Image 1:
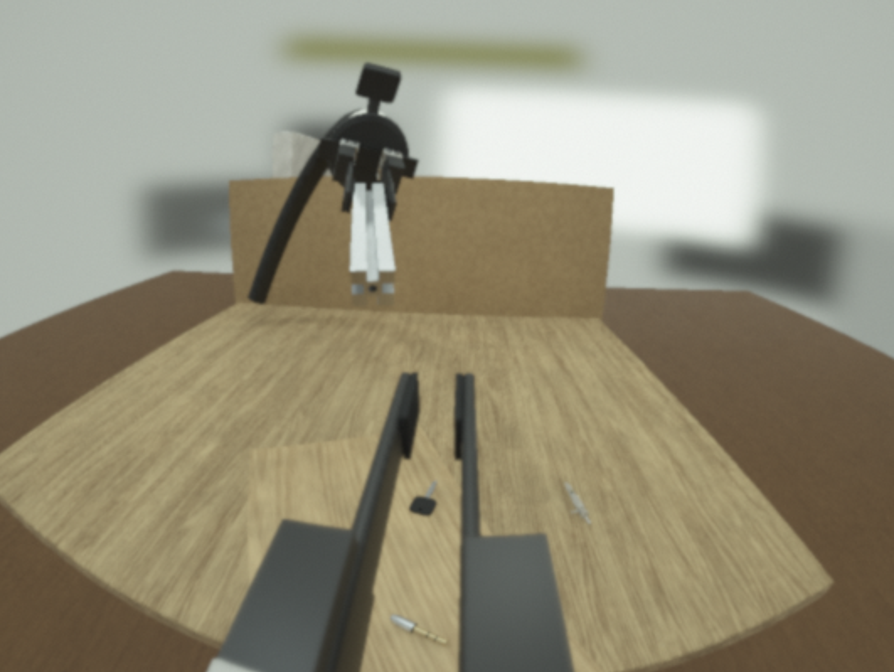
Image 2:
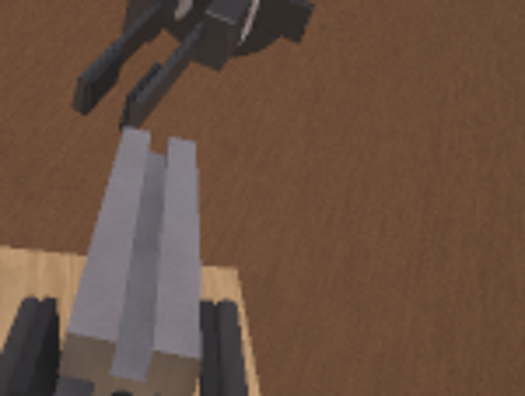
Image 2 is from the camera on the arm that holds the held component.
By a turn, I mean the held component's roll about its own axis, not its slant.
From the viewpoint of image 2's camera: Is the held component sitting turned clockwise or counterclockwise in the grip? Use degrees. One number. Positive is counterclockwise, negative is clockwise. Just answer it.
-13
